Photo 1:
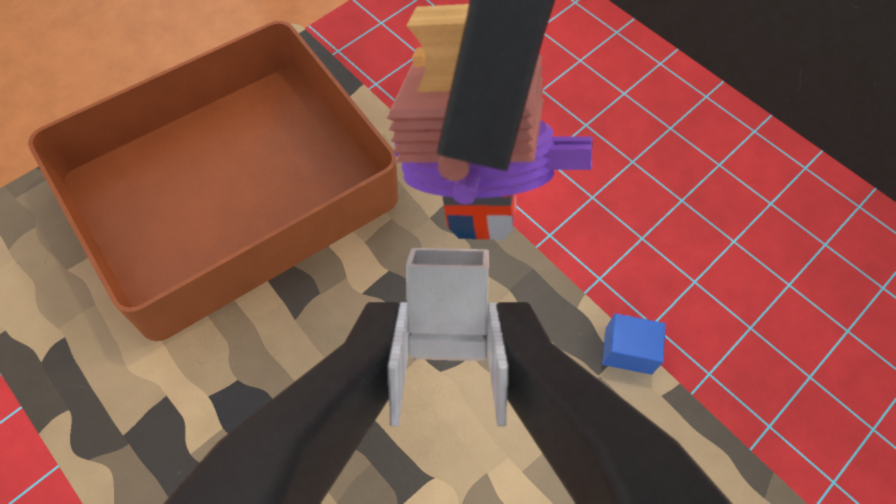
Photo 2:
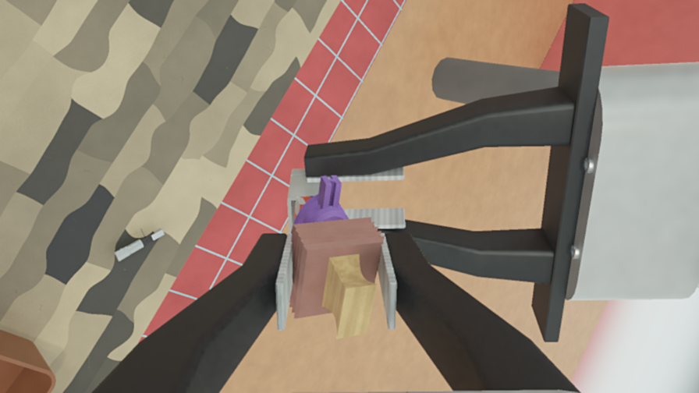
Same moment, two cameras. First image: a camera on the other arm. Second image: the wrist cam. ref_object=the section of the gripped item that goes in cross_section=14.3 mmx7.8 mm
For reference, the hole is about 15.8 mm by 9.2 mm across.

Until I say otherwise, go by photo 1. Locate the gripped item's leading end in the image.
(483, 231)

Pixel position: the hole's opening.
(448, 257)

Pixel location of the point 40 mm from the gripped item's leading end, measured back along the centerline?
(465, 63)

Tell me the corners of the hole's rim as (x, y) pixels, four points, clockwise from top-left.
(416, 249), (483, 251), (482, 265), (411, 264)

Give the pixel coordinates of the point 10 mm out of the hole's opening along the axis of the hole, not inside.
(448, 215)

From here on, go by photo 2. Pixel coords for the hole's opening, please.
(305, 219)

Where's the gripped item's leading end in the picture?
(302, 209)

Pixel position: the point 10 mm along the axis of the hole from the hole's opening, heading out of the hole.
(303, 235)

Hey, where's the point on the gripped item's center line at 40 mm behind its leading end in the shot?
(344, 288)

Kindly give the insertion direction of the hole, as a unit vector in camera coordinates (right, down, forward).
[-0.02, -0.48, 0.88]

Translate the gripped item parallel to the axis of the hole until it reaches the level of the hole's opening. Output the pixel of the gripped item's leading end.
(303, 200)

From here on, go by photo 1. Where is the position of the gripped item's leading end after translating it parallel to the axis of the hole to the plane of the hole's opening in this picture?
(483, 257)

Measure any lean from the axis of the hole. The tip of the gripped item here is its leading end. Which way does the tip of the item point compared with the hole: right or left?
Right

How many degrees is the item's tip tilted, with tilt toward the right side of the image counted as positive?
6°

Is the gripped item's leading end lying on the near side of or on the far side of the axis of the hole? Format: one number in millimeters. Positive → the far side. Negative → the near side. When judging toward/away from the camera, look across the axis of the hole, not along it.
-0.1

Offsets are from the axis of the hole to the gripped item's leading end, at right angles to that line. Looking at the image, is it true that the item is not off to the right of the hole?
No

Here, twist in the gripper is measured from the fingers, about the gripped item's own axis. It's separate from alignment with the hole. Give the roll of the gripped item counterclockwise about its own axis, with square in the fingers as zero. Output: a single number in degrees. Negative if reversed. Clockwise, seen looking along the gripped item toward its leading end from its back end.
-8

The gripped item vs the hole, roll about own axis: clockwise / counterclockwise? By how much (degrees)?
clockwise, 7 degrees

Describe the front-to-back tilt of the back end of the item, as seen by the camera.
Leaning toward the camera
